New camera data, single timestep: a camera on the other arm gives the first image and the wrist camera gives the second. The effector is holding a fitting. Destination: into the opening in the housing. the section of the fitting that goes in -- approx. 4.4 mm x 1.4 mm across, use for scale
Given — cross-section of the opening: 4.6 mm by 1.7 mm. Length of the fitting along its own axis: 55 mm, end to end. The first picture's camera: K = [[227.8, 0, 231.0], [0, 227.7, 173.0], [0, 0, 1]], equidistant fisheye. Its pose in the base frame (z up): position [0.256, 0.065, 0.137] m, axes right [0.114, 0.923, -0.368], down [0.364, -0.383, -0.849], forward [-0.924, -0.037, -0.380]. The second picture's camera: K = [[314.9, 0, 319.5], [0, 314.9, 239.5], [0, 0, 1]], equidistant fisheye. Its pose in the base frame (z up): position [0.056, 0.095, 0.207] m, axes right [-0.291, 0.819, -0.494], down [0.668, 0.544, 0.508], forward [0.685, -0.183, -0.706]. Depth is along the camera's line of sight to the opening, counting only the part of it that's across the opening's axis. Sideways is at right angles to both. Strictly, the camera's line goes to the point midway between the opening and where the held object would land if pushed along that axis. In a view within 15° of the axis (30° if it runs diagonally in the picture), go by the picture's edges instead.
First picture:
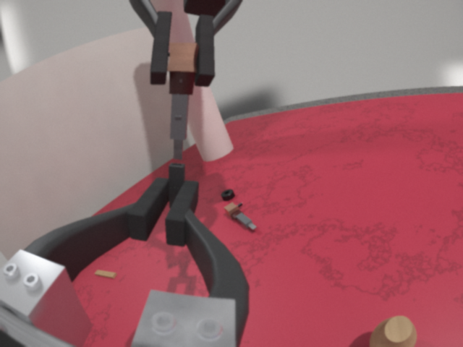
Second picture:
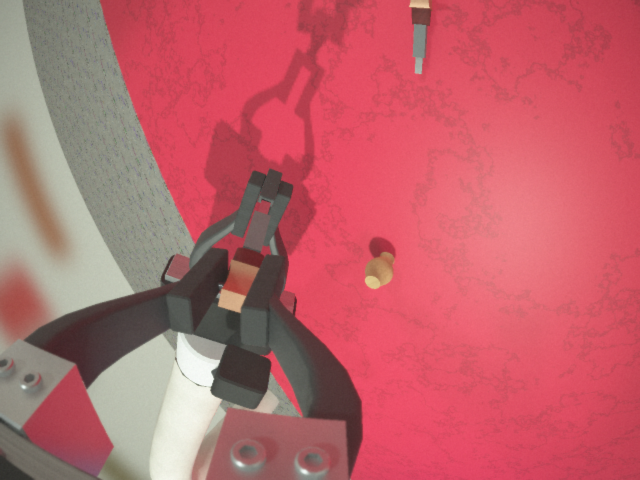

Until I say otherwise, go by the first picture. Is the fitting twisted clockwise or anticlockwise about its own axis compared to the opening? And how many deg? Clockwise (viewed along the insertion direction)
Unclear from this view: probably between 2° clockwise and 31° anticlockwise. A closer look or another angle would help.
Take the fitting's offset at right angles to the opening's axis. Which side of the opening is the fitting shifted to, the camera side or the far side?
The far side, 1.3 mm.
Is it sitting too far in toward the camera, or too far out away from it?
Too far out away from it
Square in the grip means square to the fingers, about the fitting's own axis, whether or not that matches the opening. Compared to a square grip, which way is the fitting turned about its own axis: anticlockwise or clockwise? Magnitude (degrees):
Unclear from this view: probably between 24° clockwise and 8° anticlockwise. A closer look or another angle would help.
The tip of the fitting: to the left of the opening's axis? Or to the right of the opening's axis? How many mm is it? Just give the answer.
Right, 0.4 mm
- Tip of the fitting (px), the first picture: (177, 159)
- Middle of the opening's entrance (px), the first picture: (177, 164)
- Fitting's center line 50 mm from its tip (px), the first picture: (183, 55)
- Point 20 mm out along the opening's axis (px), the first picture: (178, 124)
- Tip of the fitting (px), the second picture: (265, 202)
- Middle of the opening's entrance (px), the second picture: (265, 201)
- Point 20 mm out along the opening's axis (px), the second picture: (256, 230)
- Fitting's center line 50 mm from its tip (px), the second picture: (239, 291)
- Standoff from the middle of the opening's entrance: 2.4 mm
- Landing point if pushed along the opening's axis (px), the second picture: (266, 199)
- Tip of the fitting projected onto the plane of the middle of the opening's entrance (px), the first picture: (177, 163)
